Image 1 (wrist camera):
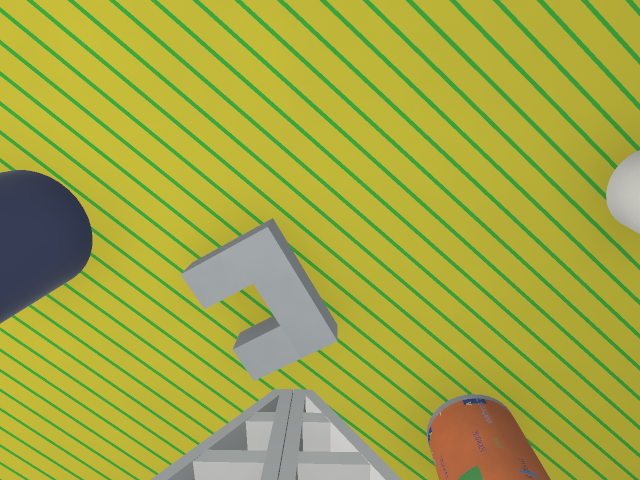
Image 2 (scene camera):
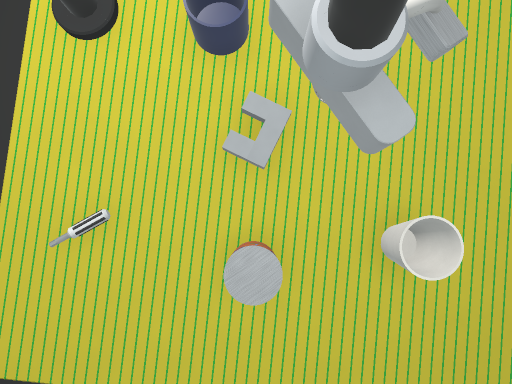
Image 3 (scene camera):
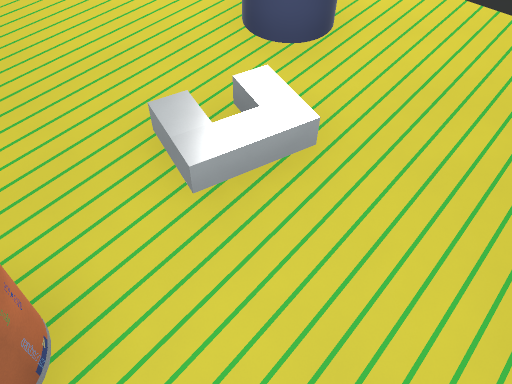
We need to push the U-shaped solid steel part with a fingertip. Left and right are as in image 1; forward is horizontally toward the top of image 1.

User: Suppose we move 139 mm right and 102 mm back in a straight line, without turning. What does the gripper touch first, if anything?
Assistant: Nothing
